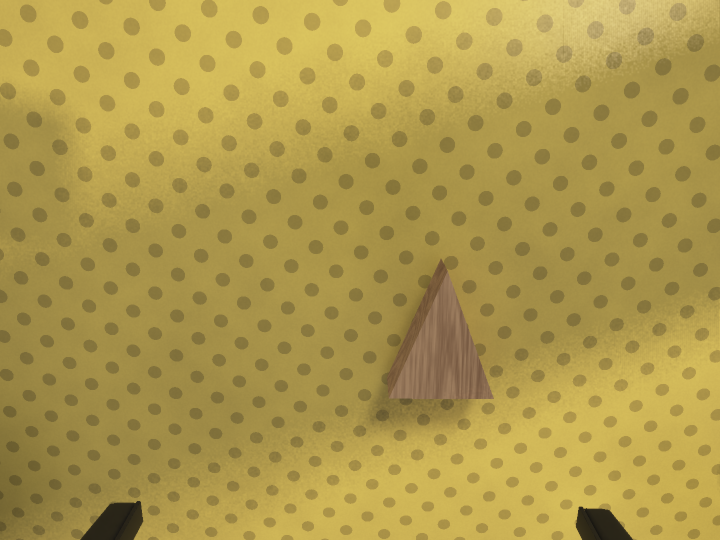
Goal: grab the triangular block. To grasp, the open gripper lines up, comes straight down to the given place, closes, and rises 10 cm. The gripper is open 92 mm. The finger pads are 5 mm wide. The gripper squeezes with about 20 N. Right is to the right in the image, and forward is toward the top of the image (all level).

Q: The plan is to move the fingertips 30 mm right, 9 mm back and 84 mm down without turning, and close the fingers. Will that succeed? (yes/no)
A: no

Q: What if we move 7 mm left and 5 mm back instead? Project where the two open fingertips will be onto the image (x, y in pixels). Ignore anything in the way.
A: [111, 528] and [540, 534]

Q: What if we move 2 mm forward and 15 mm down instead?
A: [167, 457] and [553, 462]

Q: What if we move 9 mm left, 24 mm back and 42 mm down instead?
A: [178, 476] and [485, 479]
